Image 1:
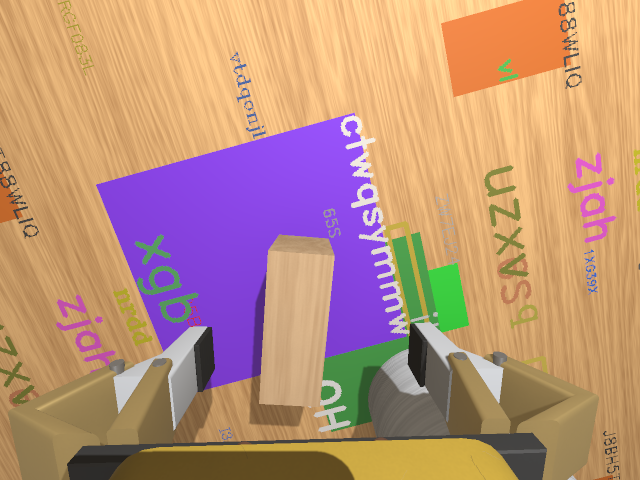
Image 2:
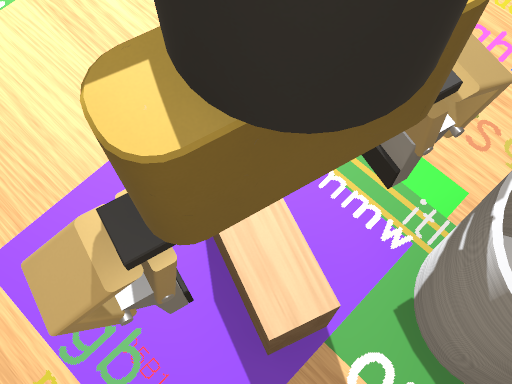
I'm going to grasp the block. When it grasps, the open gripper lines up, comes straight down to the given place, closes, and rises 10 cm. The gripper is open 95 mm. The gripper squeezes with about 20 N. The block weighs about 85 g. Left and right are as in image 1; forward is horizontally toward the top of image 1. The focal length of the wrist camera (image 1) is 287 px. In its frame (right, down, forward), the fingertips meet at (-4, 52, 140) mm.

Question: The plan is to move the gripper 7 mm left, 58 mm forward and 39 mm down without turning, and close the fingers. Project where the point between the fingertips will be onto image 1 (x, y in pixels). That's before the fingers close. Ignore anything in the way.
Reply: (298, 219)

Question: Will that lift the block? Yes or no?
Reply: No

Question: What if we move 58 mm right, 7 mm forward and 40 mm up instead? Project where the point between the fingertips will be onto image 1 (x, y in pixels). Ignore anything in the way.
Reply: (476, 386)

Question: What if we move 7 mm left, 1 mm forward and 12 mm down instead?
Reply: (298, 331)
